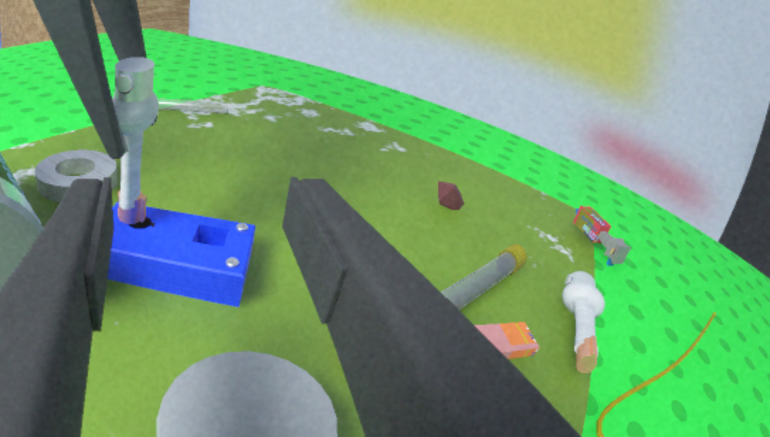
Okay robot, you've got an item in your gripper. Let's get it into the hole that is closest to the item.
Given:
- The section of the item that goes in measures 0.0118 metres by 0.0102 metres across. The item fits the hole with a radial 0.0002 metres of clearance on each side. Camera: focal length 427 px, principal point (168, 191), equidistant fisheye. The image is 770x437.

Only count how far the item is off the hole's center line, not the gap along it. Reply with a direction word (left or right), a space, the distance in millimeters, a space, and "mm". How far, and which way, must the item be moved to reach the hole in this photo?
right 4.2 mm

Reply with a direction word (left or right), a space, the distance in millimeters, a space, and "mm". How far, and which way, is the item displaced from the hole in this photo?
left 4.2 mm

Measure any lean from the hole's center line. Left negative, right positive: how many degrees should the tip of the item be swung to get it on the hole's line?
3°

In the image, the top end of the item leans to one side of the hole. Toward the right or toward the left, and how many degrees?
Toward the right, 3°

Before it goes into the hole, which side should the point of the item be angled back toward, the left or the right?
It should be angled back toward the right.

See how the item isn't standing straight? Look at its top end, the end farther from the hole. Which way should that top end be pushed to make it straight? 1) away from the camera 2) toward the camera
1

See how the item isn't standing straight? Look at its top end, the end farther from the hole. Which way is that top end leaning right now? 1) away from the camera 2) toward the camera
2
